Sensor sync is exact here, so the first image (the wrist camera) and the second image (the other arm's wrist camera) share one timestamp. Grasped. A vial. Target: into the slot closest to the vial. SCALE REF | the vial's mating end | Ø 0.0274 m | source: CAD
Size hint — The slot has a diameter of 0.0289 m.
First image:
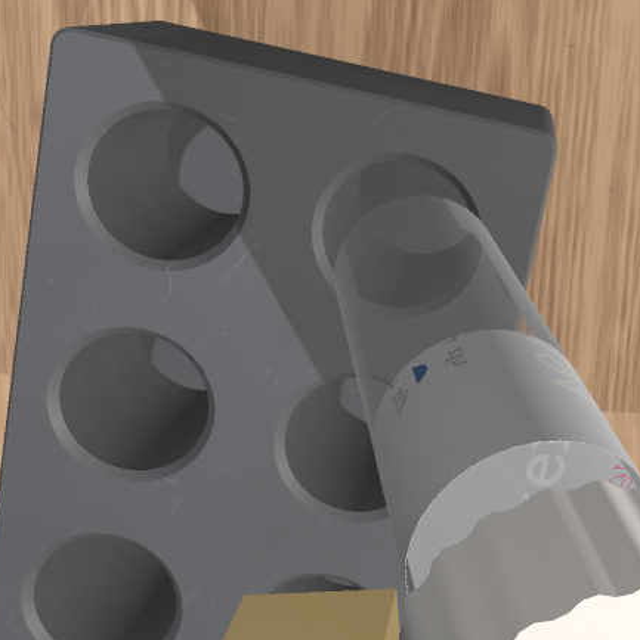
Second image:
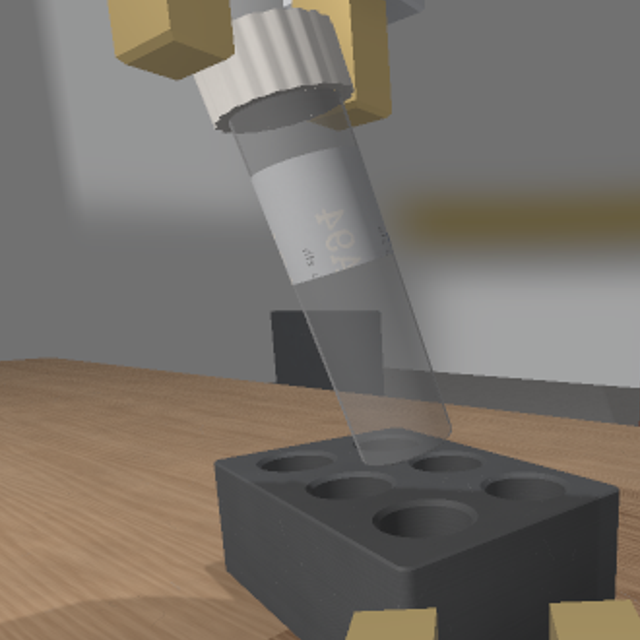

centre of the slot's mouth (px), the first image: [397, 237]
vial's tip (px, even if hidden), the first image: [416, 269]
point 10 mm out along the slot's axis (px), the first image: [390, 249]
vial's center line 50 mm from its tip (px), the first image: [479, 419]
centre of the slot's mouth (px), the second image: [425, 516]
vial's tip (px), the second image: [408, 446]
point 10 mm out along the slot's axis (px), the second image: [424, 485]
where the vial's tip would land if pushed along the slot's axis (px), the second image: [411, 522]
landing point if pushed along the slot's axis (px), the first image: [429, 239]
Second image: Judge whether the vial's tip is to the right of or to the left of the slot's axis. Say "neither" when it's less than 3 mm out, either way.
left
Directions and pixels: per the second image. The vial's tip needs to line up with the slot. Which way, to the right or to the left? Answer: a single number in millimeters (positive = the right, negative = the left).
4.3
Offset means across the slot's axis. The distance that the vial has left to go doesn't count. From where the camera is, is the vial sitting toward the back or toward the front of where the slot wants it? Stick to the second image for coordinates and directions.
front
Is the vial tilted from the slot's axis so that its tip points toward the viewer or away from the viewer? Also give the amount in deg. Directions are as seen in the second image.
away, 5.2 degrees
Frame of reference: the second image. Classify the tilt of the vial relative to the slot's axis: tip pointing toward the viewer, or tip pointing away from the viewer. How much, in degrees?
away, 5.2 degrees
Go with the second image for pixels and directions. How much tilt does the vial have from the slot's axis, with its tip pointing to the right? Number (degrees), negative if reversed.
16.6
